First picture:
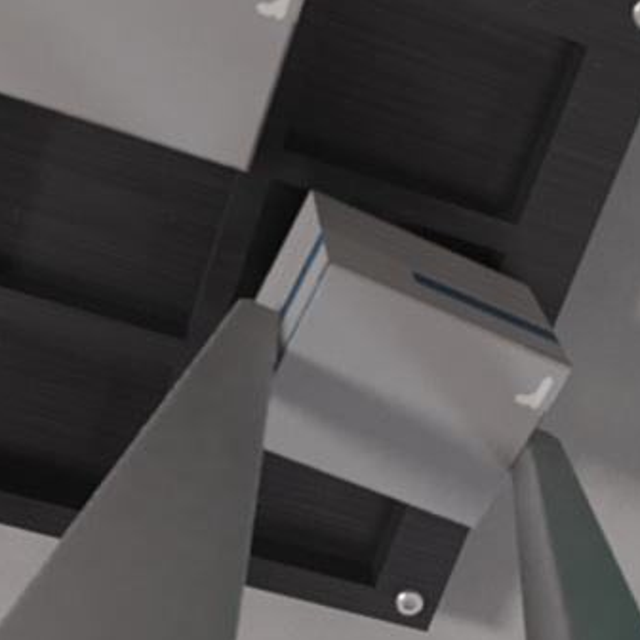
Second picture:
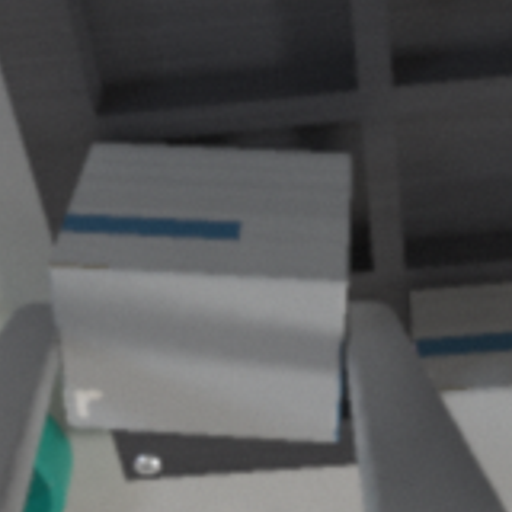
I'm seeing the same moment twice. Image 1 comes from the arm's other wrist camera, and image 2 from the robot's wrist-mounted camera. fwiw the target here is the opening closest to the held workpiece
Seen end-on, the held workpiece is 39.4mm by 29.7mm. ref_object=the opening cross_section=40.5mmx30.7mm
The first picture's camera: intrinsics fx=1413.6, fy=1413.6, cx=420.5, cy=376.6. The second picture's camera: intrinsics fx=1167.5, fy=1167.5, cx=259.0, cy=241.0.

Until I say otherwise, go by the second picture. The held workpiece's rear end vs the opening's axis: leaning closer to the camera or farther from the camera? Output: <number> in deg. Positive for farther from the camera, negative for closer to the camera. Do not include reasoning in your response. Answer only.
-1.8
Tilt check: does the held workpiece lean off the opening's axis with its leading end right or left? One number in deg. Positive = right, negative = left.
3.6
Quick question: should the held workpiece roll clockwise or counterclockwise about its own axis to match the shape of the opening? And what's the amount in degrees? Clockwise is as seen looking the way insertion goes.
7.3° counterclockwise
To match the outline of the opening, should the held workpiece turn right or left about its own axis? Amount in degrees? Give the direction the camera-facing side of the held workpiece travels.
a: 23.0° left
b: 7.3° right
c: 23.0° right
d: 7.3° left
d
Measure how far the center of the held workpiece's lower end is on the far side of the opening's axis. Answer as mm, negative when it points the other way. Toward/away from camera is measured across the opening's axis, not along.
0.5
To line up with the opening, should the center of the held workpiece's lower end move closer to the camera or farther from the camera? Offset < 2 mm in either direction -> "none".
none
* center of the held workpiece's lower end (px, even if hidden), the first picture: (380, 315)
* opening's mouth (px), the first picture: (360, 301)
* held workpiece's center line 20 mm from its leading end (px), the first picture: (395, 368)
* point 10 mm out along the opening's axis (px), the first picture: (365, 322)
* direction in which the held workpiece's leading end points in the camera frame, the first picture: [-0.14, -0.44, 0.89]
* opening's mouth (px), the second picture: (243, 210)
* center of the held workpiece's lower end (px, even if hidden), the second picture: (223, 225)
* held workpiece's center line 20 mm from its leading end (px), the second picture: (208, 305)
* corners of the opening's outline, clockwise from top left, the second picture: (101, 144), (361, 119), (374, 272), (139, 291)
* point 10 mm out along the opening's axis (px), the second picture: (241, 249)
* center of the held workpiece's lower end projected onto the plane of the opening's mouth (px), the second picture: (224, 211)
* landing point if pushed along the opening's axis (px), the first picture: (378, 307)
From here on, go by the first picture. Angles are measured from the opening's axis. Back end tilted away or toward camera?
away
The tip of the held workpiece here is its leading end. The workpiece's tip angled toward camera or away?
toward
